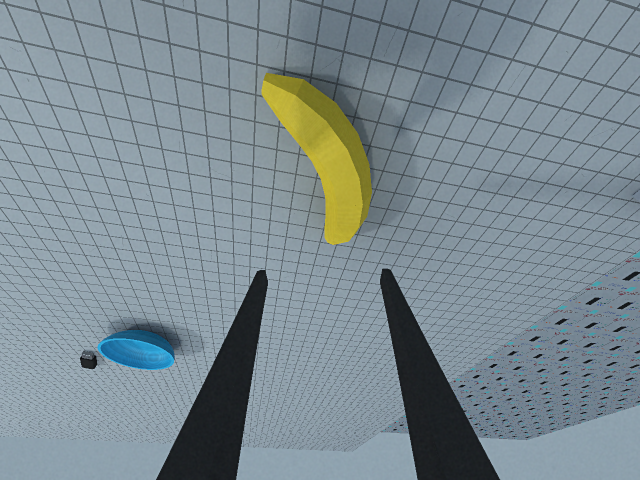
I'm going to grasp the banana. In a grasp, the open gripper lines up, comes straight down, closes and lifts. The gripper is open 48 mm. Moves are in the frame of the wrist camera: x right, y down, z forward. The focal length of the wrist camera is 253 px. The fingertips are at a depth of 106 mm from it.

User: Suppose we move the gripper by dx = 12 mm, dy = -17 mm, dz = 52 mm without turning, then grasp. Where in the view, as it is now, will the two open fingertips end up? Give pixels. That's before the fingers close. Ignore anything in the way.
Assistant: [303, 236] and [380, 235]

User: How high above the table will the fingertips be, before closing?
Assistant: 35 mm

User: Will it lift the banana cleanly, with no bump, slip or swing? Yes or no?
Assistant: No

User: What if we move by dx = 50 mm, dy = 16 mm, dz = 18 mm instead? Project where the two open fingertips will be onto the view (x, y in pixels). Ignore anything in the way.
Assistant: [375, 302] and [474, 301]

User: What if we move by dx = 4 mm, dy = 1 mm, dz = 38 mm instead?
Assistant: [288, 268] and [372, 267]
